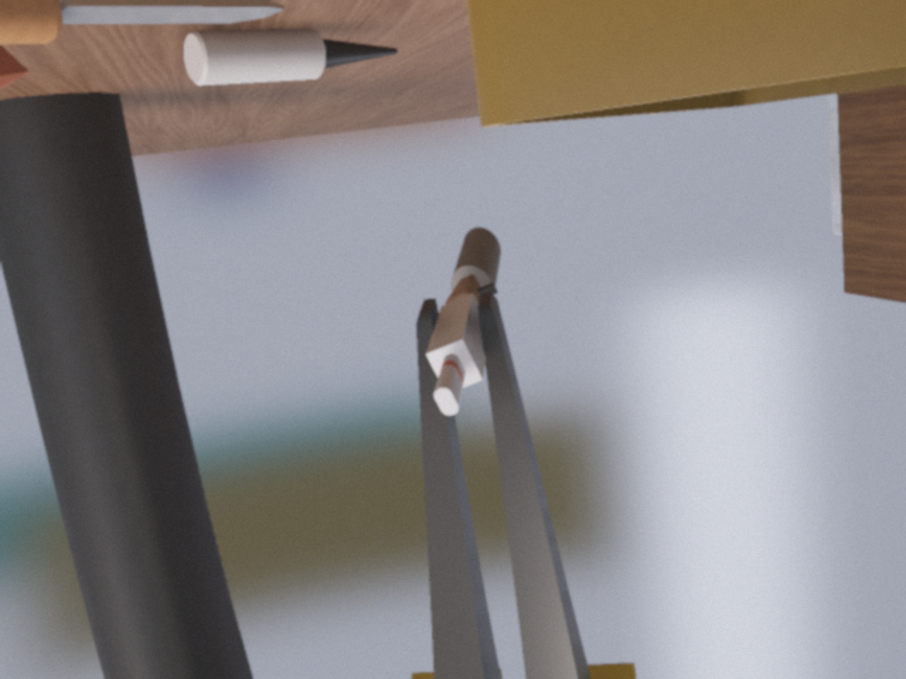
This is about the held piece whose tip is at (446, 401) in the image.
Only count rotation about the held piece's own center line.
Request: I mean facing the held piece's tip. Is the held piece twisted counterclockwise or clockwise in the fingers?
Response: counterclockwise
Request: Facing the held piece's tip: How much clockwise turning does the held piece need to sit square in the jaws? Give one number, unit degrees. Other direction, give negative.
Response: +17.3
